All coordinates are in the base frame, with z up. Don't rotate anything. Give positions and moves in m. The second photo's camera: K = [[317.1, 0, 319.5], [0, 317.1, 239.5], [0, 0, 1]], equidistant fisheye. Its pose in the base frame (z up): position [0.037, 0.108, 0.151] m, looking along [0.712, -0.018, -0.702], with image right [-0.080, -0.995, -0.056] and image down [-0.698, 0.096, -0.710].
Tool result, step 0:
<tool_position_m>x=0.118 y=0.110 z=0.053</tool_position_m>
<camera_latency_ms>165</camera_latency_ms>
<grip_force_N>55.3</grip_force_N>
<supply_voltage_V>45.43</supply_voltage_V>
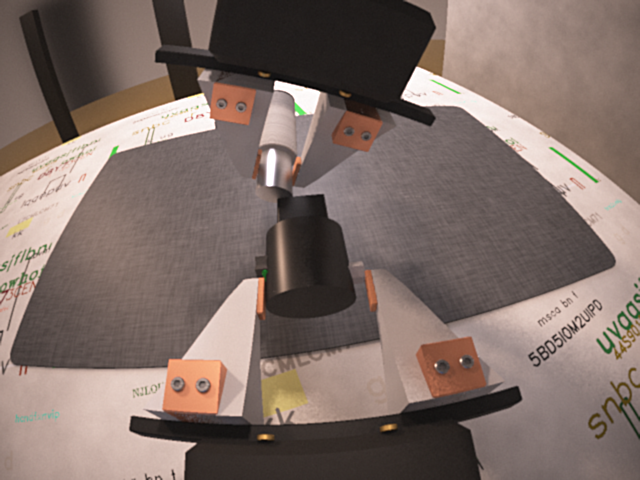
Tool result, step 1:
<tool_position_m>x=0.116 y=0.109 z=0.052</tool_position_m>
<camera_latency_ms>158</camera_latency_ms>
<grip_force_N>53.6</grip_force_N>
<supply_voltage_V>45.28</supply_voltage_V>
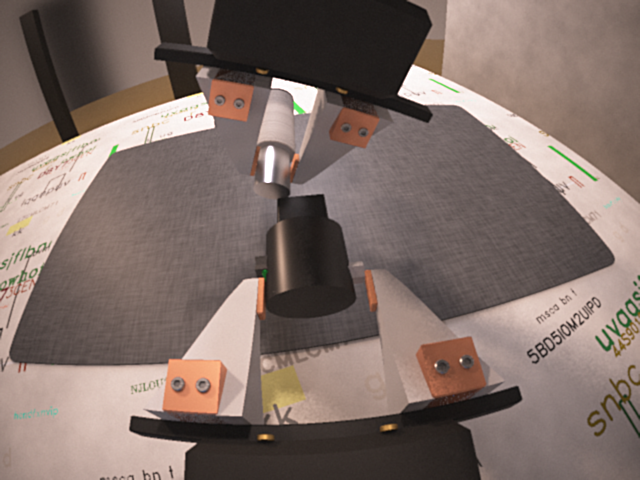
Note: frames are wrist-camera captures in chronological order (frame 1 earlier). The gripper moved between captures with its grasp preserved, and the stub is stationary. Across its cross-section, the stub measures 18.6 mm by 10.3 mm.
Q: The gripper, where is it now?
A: x=0.116 y=0.109 z=0.052
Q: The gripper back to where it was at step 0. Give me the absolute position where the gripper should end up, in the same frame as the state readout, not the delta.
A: x=0.118 y=0.110 z=0.053
